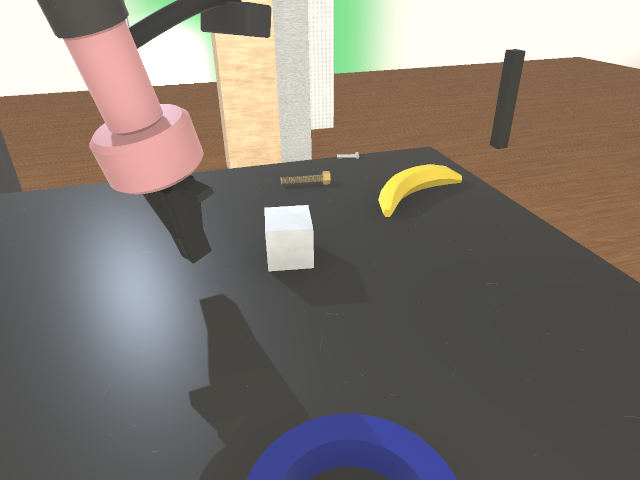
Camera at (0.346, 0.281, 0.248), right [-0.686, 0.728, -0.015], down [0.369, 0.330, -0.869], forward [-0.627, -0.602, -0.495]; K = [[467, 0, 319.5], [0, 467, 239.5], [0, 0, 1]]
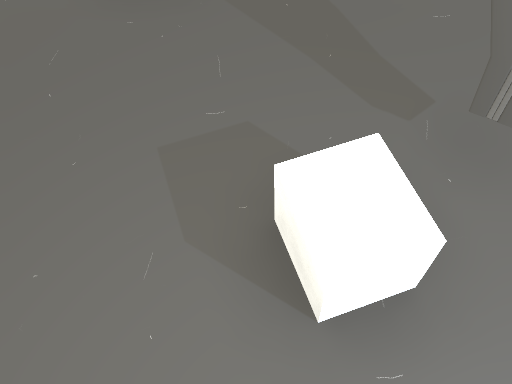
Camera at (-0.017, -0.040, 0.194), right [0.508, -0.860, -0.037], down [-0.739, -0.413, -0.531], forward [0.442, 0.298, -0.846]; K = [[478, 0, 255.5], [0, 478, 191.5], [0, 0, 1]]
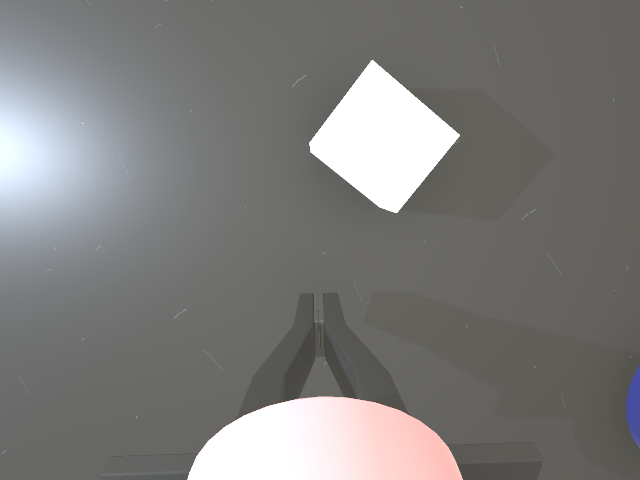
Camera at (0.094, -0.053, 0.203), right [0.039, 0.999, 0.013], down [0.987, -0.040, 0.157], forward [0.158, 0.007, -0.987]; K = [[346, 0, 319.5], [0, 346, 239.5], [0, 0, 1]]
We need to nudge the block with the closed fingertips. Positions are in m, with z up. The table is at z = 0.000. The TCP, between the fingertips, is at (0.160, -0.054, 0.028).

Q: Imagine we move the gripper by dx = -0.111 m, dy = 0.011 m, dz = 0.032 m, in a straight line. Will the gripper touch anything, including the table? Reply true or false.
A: false

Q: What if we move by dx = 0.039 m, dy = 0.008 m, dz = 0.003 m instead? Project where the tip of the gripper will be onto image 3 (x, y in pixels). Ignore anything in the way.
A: (336, 381)

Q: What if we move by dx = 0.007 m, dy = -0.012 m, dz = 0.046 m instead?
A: (291, 370)

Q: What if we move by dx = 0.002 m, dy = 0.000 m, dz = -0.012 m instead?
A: (318, 305)

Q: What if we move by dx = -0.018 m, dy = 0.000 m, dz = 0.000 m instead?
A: (317, 277)

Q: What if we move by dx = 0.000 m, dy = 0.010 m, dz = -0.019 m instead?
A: (336, 297)

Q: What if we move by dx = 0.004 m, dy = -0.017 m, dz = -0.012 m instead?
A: (289, 310)
